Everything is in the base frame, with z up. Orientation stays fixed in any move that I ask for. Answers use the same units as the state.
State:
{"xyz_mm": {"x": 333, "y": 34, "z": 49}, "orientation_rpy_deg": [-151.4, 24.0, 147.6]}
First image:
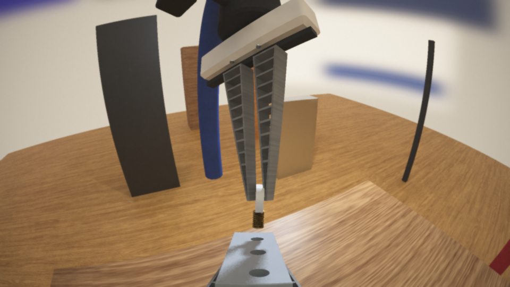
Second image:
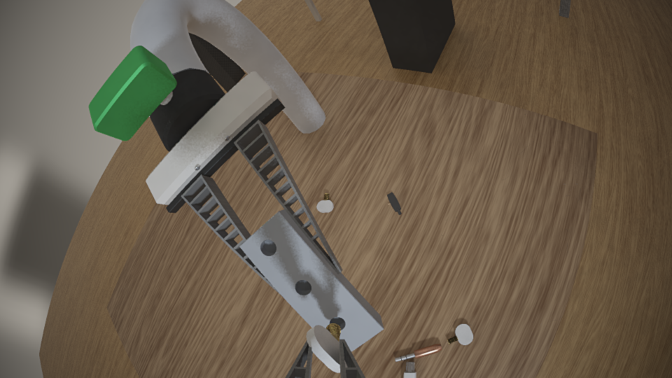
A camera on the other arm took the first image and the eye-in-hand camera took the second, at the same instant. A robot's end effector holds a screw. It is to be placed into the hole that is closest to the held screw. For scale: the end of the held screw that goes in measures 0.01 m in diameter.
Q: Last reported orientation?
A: [-151.4, 24.0, 147.6]
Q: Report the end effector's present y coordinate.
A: 34 mm
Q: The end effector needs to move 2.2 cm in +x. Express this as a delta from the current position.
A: {"x": 22, "y": 0, "z": 0}
